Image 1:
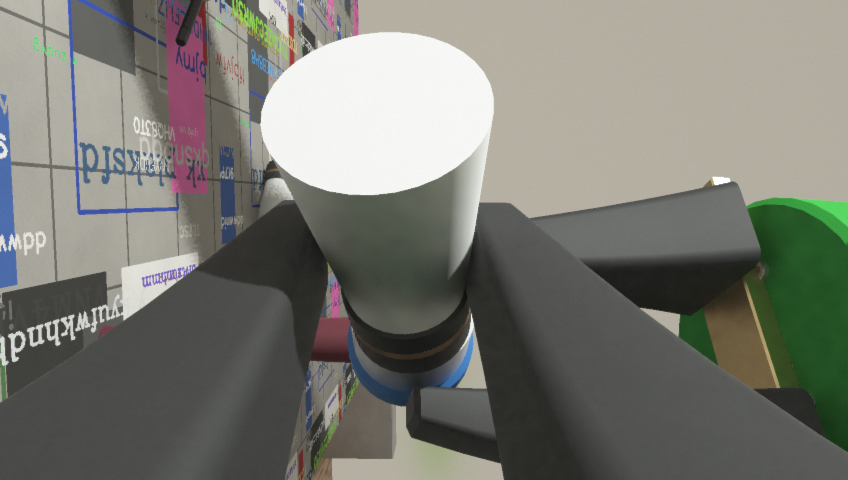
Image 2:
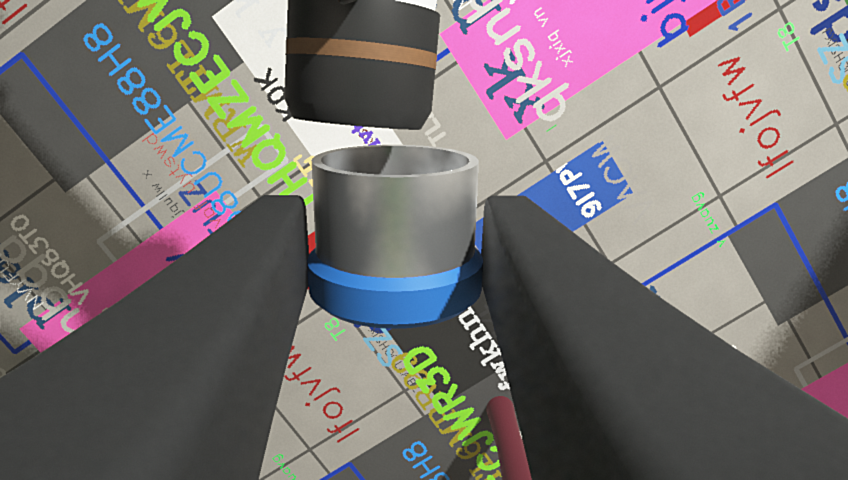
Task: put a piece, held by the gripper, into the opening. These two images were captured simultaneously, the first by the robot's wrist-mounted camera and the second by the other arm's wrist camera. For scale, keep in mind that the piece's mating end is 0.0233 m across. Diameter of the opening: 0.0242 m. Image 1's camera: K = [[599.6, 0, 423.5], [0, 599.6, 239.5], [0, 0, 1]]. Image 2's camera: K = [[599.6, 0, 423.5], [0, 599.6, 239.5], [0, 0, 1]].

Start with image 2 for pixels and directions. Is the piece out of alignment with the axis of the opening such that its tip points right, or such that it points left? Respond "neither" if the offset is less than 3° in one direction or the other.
Left

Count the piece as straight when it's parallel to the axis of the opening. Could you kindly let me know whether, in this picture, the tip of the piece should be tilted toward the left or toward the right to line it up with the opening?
The tip should be tilted toward the right.

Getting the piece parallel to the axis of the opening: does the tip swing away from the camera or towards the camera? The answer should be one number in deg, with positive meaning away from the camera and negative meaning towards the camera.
5.7
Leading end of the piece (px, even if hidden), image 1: (413, 324)
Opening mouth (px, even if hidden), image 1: (412, 308)
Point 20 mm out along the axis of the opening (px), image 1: (415, 264)
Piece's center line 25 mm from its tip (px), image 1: (401, 256)
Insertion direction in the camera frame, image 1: [-0.04, 0.51, 0.86]
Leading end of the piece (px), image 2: (357, 123)
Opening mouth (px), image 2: (395, 158)
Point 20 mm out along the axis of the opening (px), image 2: (395, 29)
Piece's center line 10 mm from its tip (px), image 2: (361, 58)
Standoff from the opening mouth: 5.7 mm
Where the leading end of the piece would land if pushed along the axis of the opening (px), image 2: (358, 158)
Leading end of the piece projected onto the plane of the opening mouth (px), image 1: (412, 335)
